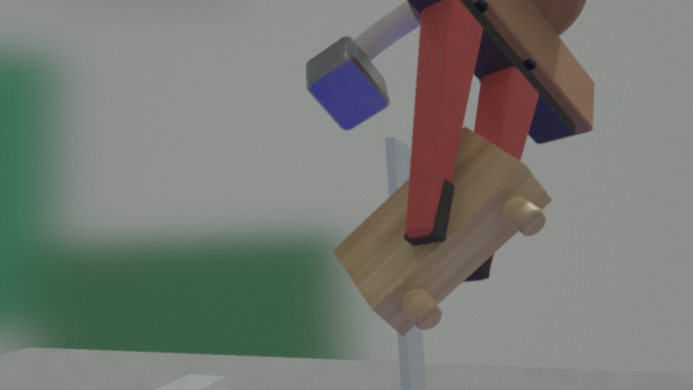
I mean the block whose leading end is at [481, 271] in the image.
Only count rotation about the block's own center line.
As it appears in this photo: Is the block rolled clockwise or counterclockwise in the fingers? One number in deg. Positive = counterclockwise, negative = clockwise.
-4.6
